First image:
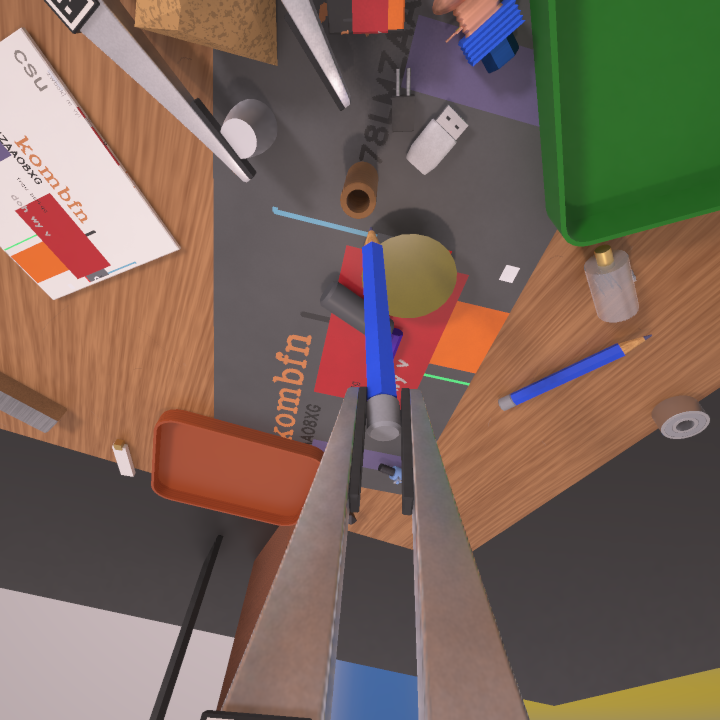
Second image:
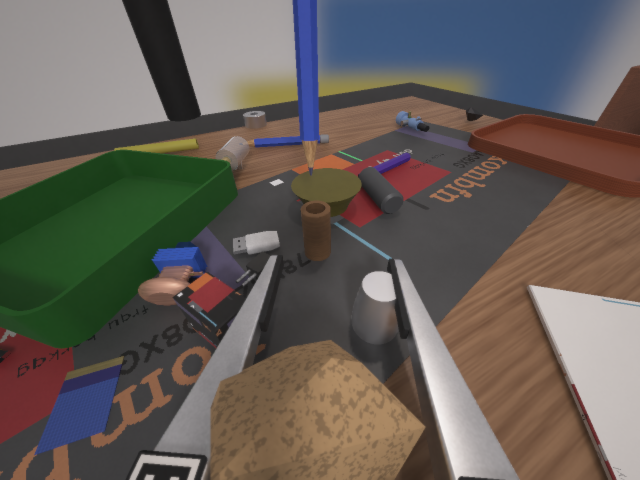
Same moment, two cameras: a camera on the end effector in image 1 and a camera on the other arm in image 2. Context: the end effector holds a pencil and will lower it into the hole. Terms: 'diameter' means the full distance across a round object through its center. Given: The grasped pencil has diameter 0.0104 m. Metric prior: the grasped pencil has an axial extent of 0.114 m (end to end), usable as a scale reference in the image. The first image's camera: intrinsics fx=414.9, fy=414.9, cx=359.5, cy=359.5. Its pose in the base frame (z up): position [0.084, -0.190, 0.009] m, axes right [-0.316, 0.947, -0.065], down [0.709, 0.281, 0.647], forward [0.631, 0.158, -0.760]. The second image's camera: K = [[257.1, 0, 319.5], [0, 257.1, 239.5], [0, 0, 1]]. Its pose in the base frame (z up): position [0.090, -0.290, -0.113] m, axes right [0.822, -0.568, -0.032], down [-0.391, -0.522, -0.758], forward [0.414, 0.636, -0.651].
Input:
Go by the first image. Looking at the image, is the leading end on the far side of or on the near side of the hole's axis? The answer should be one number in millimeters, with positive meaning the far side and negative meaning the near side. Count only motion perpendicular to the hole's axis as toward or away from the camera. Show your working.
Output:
The first image: leading end at (371, 227), hole at (358, 201)
The second image: leading end at (311, 175), hole at (315, 208)
Let g be the gap along the axis, d the offset away from the first image's camera, and s the offset to the right in the first image
s ≈ 8.1 mm
In the first image it looks 10.2 mm out along the axis: 0.34 g + 0.94 d - 0.05 s = 10.2
In the second image it looks 19.2 mm out along the axis: 0.83 g + 0.38 d + 0.41 s = 19.2
Solving: g = 16.7 mm, d = 5.2 mm
So: 5.2
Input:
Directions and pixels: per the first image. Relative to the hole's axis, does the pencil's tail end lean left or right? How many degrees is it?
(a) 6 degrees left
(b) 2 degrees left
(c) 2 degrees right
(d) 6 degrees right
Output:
d
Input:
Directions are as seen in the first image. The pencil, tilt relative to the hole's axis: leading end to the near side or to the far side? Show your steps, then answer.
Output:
If it were straight, the pencil would be seen about 23° from end-on
It's seen about 30° from end-on
Its tail end leans 30 - 23 = 7° to the far side, so its leading end points to the near side
So: near side
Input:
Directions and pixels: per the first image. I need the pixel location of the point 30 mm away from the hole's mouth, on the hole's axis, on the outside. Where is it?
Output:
(353, 225)
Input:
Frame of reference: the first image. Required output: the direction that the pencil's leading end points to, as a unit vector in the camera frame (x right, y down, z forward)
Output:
[-0.02, -0.74, 0.67]
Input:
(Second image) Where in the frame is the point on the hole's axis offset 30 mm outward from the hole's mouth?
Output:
(313, 160)
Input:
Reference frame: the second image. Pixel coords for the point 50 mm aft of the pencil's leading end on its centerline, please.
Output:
(307, 73)
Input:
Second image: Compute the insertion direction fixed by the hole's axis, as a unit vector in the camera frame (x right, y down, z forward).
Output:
[0.03, 0.76, 0.65]
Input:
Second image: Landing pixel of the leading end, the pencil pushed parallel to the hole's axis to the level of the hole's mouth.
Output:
(312, 199)
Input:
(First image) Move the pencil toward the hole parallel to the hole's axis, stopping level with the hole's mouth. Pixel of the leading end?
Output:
(372, 214)
